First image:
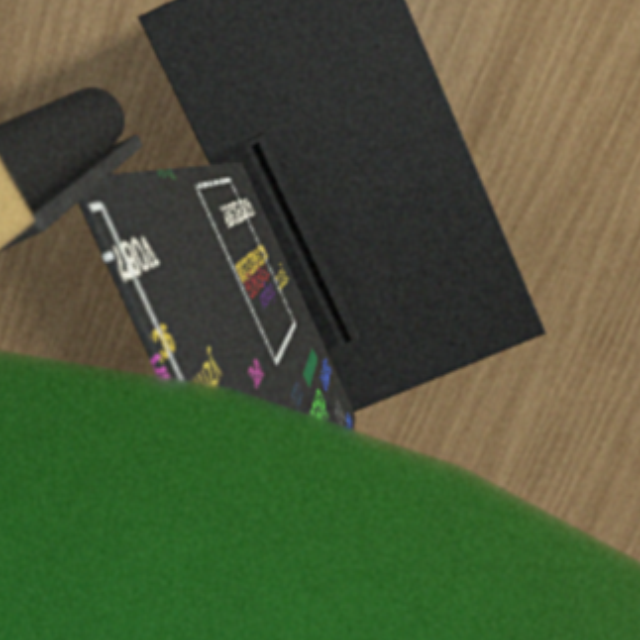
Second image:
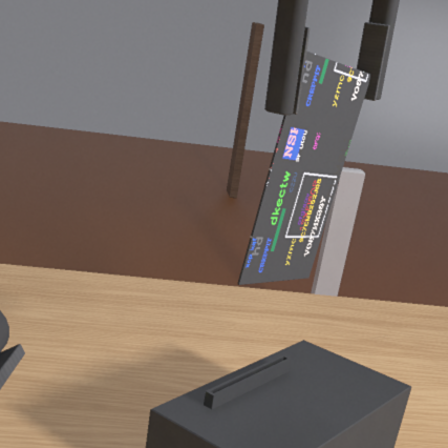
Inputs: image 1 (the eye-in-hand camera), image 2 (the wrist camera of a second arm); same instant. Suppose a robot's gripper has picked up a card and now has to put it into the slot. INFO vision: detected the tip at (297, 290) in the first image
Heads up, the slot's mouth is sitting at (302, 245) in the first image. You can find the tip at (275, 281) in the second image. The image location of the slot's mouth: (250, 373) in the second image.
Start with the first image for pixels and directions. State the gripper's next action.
Swing the card's tail end 2° to the right and 8° toward the bottom of the picture, pivoting on its tip. Move the card 1.3 mm to the left and 2.5 mm toward the bottom of the picture. Then slide it straight in.
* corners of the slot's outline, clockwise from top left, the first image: (251, 146), (259, 143), (352, 339), (344, 342)
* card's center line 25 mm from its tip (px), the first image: (281, 317)
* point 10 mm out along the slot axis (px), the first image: (300, 256)
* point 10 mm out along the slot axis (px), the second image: (254, 353)
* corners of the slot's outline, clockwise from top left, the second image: (210, 391), (283, 356), (287, 358), (214, 393)
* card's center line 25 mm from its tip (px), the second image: (292, 222)
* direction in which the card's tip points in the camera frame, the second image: [-0.23, 0.91, 0.34]
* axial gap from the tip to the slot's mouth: 43.6 mm
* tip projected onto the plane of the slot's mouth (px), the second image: (257, 374)
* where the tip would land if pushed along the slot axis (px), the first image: (308, 235)
